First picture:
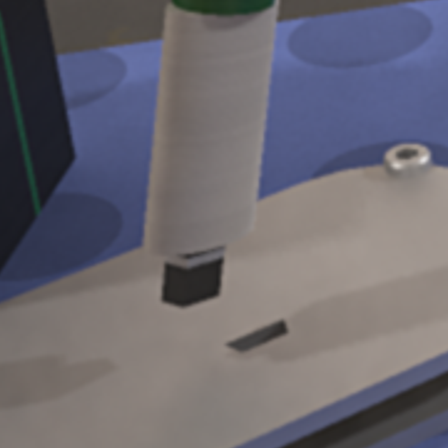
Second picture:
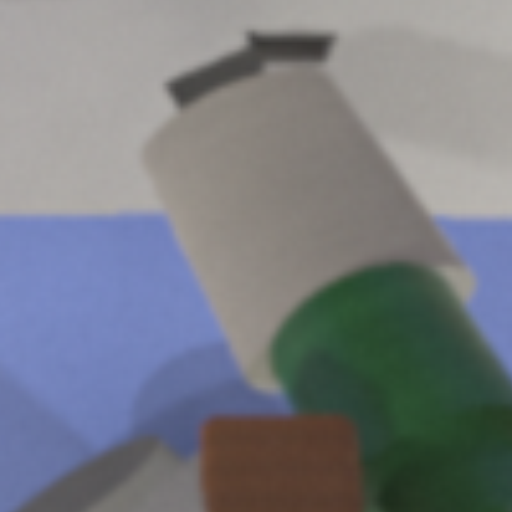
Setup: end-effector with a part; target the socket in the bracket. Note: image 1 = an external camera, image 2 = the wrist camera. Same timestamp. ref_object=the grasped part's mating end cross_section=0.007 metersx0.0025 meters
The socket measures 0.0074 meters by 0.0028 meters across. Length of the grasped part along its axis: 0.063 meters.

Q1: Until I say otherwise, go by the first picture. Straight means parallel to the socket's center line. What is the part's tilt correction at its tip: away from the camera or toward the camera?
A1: The tip needs 7° away from the camera.
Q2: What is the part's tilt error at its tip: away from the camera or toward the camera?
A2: The tip is off by 7° toward the camera.
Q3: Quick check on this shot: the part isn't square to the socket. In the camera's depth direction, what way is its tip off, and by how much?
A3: Toward the camera, 7°
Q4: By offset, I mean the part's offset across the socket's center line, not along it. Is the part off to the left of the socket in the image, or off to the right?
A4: It's off to the left.
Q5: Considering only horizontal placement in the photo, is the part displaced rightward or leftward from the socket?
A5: It's displaced leftward.
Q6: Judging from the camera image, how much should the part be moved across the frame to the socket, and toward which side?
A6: 6 mm toward the right
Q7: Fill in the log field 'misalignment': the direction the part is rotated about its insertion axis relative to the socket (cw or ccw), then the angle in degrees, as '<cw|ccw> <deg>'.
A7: ccw 19
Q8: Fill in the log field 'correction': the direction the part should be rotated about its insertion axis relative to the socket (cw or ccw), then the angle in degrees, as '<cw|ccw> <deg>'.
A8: cw 19
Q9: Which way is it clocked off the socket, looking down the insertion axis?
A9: Counterclockwise
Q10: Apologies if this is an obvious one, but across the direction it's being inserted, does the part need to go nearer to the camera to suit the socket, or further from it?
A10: further
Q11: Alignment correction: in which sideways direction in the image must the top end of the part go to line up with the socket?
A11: Left
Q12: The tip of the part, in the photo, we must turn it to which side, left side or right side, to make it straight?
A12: right
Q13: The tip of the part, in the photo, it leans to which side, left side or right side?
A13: left
